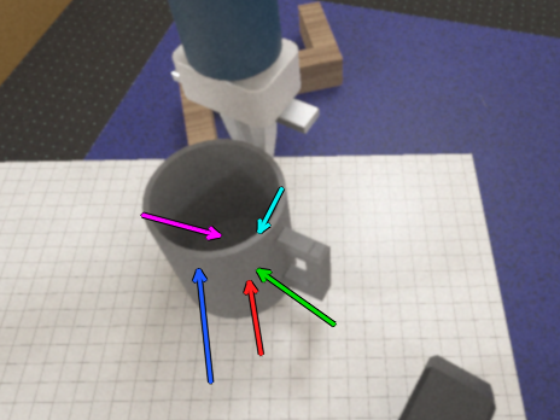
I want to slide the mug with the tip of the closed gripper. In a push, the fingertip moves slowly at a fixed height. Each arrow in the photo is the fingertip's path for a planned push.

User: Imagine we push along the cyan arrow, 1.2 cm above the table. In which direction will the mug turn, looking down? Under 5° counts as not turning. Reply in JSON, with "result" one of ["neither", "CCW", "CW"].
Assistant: {"result": "neither"}
